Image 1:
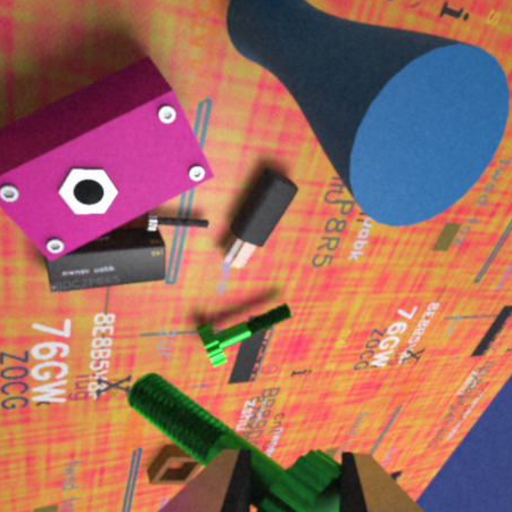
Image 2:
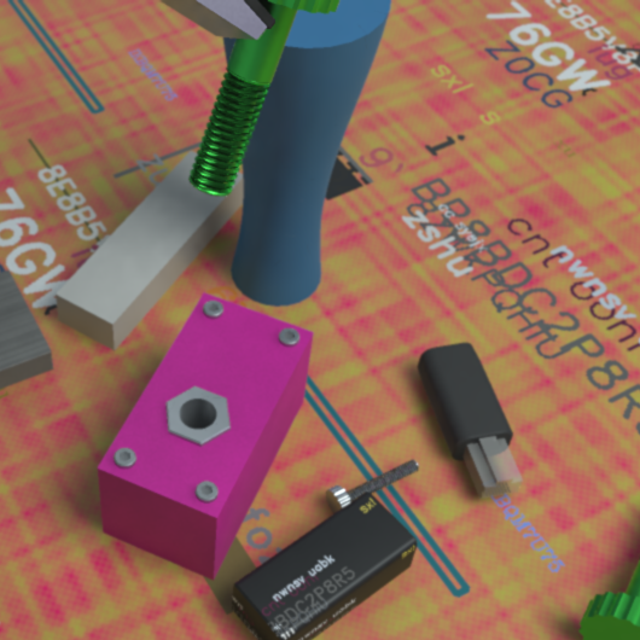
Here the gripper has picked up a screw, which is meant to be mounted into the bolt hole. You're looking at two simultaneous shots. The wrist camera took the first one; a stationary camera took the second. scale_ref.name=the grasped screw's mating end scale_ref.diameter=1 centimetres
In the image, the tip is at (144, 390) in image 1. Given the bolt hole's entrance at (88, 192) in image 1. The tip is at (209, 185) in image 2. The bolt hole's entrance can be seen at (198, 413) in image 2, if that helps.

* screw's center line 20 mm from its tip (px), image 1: (202, 435)
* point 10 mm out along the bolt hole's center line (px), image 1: (93, 207)
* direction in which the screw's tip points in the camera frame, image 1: [-0.78, -0.45, 0.44]
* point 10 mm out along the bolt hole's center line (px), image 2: (198, 392)
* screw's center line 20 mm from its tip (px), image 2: (239, 100)
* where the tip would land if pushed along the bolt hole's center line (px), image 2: (201, 423)
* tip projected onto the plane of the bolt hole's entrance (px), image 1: (86, 200)
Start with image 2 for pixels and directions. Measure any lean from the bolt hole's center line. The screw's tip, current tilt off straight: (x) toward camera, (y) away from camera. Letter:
x
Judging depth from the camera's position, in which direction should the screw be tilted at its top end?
Toward the camera's position
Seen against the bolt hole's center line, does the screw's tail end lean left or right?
right
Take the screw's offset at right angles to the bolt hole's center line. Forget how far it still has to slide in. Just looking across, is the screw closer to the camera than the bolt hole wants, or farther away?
closer
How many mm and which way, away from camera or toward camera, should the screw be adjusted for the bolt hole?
3.1 mm away from the camera.
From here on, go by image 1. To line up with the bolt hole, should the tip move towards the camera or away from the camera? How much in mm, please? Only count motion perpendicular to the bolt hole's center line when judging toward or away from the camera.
2.7 mm towards
